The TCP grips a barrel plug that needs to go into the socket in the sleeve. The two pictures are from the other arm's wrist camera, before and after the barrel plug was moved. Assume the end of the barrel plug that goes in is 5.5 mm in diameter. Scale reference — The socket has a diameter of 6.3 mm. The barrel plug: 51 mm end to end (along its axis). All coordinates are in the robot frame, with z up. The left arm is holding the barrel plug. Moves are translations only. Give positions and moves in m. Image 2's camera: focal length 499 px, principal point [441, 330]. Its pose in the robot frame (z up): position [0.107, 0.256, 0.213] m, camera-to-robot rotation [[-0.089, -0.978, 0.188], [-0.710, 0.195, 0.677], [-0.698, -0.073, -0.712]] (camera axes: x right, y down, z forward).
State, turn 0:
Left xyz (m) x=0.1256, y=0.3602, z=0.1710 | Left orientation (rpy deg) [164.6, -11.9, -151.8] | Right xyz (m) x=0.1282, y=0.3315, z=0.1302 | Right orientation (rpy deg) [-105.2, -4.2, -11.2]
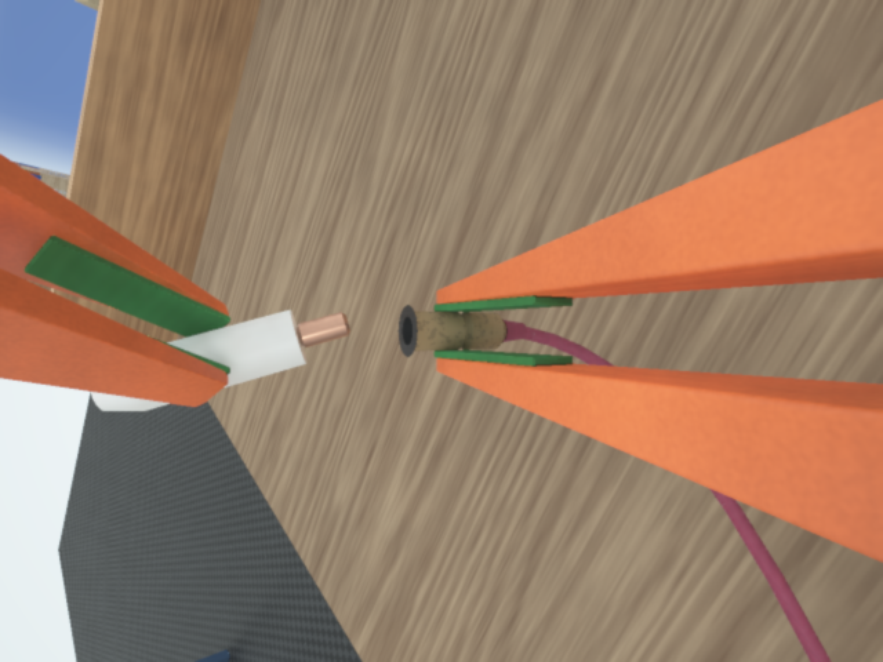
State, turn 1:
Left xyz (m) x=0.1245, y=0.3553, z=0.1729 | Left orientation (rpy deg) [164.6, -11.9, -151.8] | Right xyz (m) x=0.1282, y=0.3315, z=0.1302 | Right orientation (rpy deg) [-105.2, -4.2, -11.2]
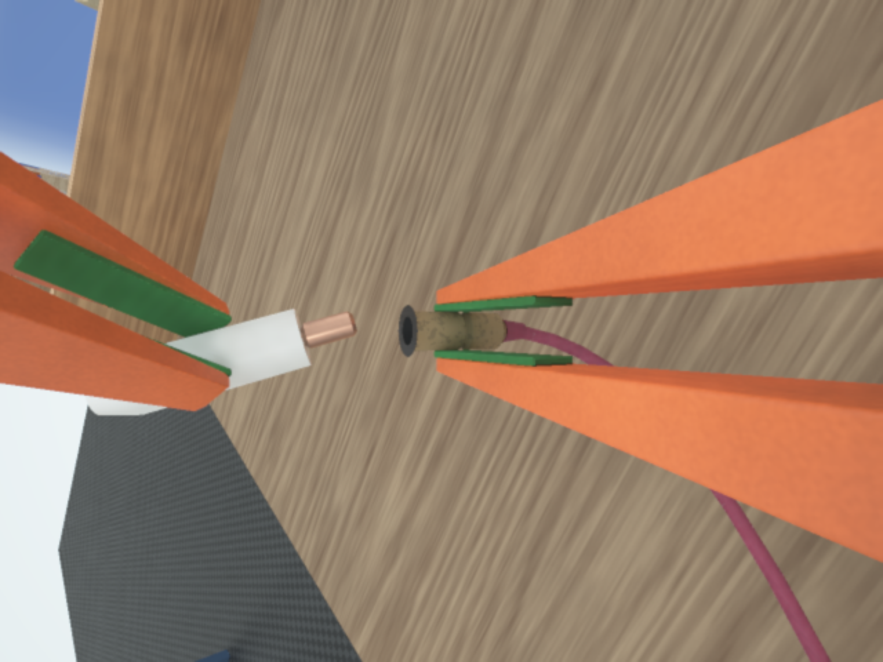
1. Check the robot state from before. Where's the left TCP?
x=0.1245, y=0.3553, z=0.1729
